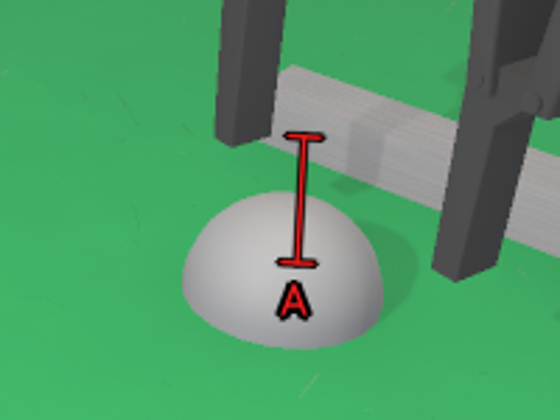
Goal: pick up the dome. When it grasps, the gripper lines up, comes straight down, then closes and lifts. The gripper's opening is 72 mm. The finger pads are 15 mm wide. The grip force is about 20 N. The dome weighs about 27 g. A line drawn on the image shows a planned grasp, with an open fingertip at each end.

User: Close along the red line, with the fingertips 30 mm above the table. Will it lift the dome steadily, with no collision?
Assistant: No.
